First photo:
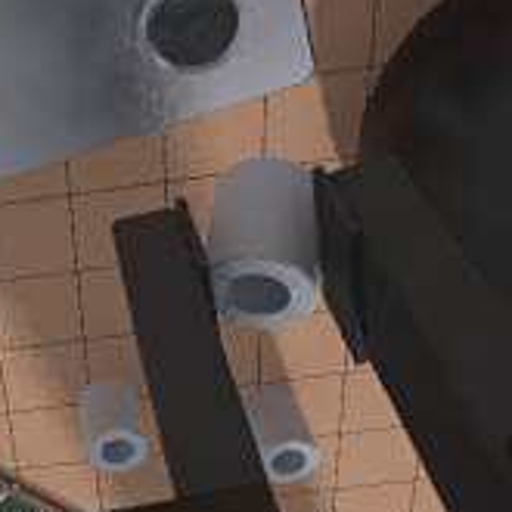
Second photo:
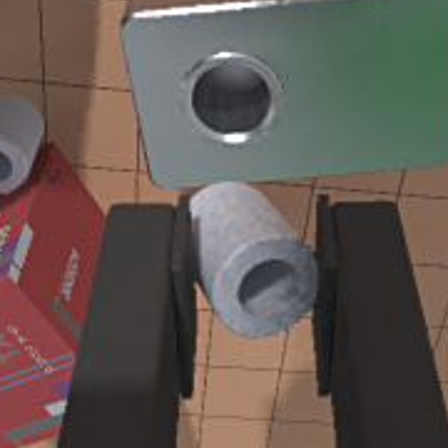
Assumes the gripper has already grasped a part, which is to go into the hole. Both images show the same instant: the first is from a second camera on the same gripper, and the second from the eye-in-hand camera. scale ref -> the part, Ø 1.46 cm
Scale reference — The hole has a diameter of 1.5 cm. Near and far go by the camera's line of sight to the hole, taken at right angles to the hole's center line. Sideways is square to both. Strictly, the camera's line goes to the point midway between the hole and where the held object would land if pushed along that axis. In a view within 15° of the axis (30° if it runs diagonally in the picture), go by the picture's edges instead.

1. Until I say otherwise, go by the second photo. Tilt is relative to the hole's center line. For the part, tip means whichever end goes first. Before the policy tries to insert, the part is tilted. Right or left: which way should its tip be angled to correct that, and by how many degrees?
Right, 19 degrees

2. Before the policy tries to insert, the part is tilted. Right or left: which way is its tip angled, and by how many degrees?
Left, 19 degrees

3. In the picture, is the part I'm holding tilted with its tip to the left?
Yes

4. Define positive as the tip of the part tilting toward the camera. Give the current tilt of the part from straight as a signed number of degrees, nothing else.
-12

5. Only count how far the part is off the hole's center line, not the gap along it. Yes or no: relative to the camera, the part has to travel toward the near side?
No
